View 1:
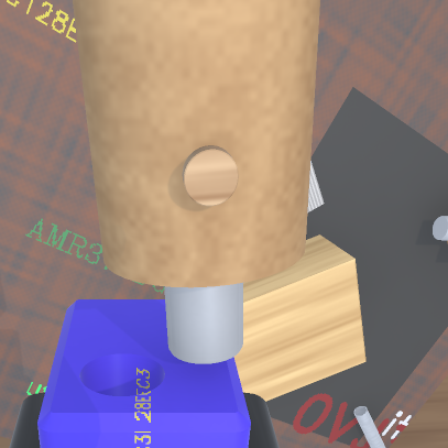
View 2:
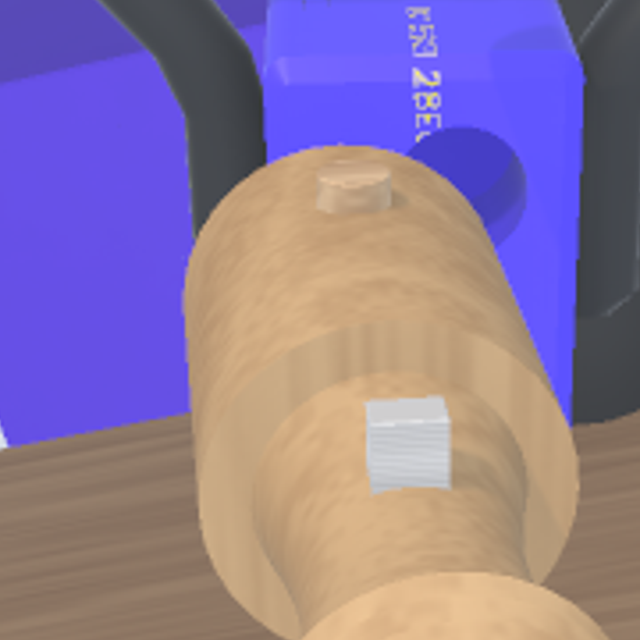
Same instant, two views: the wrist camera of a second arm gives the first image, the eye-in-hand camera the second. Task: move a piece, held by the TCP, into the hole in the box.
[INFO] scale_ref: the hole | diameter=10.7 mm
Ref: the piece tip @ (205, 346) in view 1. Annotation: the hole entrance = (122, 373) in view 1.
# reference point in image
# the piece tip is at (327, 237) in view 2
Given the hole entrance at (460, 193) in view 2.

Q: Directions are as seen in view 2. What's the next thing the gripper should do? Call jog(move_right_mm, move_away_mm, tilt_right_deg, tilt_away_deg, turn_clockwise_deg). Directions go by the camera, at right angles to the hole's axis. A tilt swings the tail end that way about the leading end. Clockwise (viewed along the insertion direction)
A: jog(10.7, -1.4, -5, -1, 0)
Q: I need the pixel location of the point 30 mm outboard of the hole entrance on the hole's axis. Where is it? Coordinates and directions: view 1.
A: (116, 114)
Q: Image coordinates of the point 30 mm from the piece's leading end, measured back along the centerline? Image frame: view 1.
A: (197, 83)
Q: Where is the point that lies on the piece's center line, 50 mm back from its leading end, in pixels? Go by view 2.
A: (404, 557)
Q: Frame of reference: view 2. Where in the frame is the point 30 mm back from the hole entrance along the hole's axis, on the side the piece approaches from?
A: (488, 352)
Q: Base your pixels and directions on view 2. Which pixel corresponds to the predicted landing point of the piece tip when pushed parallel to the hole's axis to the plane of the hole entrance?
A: (327, 225)
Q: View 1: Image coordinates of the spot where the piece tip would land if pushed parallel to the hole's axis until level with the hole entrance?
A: (204, 364)
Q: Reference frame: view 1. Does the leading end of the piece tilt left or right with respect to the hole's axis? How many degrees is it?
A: right, 5 degrees
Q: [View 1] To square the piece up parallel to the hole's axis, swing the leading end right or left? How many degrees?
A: left, 5 degrees
